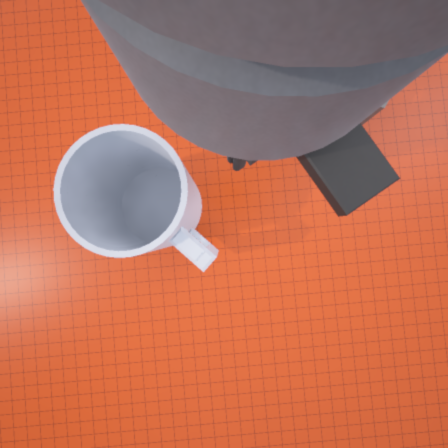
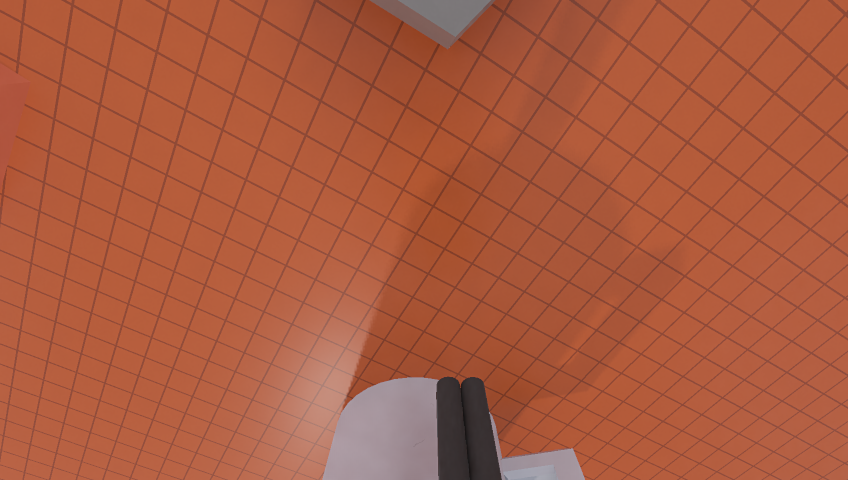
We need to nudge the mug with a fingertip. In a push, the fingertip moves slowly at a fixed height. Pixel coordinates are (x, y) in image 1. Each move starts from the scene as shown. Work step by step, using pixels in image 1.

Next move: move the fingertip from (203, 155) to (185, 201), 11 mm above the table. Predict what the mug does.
Center of mass: (154, 206)
Looking along the push, its line passes 16 mm left of the center of mass.
Pushing on the left turns it clockwise.
Answer: It slides, and turns clockwise by about 15° (seen from above).

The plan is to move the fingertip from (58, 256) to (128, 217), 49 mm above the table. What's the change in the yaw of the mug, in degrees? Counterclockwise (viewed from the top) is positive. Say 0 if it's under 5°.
Center of mass: (154, 206)
The line of the push goes through the center of mass.
That leaves almost no lever to turn it.
Answer: 0
